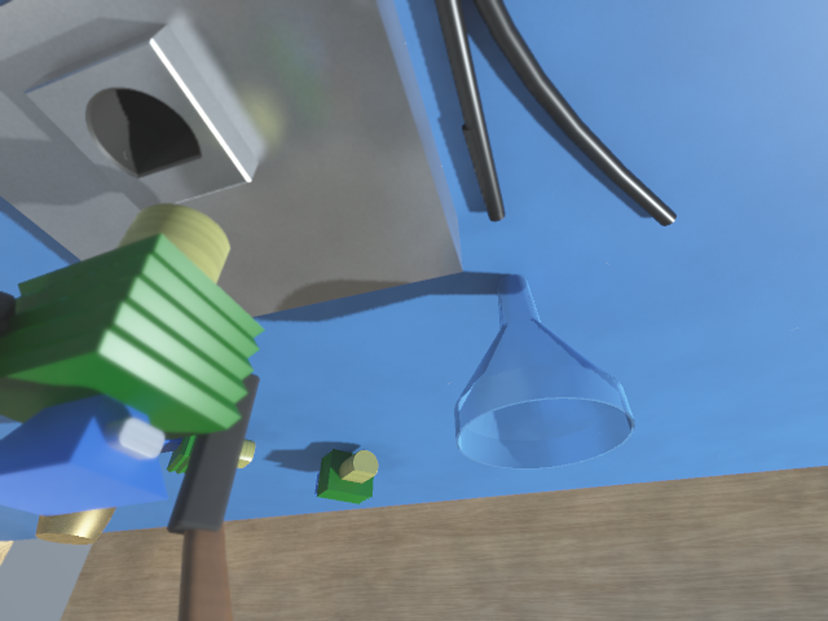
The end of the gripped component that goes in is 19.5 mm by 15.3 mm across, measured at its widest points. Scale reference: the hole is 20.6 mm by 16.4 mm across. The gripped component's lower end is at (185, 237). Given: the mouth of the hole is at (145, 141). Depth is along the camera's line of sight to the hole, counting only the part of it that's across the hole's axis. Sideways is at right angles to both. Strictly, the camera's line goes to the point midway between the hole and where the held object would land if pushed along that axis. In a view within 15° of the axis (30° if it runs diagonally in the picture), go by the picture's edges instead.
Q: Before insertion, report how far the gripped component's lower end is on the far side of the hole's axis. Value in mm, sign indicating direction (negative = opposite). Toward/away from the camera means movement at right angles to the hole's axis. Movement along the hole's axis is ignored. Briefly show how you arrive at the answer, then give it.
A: Tip at (185, 237), hole at (145, 141)
Gap along the axis ≈ 11.3 mm
Pushed straight in, it lands at (201, 206)
Its miss has a component of 27.3 px away from the camera
Scale that way ≈ 3.33 px/mm
Offset = 27.3 / 3.33 = 8.2 mm
=> 8.2

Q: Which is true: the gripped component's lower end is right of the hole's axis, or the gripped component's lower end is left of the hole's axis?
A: Right

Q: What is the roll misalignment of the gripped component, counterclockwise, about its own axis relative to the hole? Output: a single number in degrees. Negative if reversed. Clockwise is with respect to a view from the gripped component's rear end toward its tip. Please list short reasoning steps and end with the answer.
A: Across its tip, its midline runs from (159, 212) to (208, 260)
Matched to the hole, that would run from (161, 212) to (206, 260)
So it's rolled about 3° counterclockwise
=> 3

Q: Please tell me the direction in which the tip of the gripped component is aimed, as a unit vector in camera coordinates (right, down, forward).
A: [0.00, -0.77, 0.64]

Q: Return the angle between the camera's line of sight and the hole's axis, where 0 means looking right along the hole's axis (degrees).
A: 41 degrees

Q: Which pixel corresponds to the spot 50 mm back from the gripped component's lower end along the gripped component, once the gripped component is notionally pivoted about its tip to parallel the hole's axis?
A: (70, 463)
